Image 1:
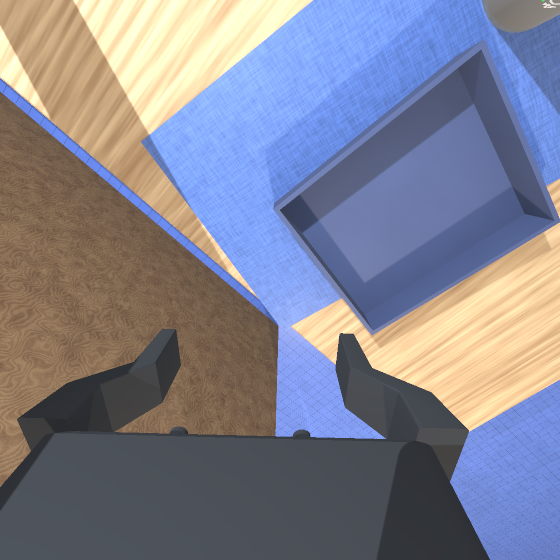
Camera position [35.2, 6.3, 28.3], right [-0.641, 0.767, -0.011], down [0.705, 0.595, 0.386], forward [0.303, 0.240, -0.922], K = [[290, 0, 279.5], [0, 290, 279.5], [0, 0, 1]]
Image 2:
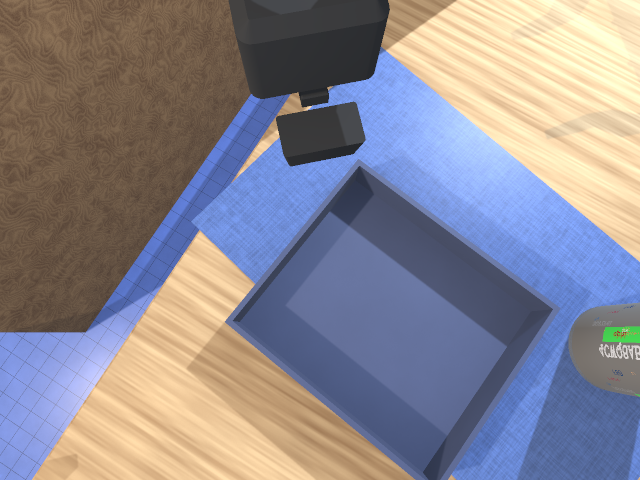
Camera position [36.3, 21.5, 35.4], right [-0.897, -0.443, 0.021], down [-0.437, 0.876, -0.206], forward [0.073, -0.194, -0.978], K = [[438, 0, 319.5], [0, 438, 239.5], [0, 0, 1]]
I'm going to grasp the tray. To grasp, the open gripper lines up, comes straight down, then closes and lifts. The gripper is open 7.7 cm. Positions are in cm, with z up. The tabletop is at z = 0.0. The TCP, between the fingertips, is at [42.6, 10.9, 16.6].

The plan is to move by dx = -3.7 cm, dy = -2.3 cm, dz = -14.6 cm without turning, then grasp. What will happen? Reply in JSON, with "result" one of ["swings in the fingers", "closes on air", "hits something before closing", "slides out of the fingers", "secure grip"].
{"result": "secure grip"}

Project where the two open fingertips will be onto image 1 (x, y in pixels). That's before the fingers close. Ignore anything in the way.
[233, 209] and [319, 211]
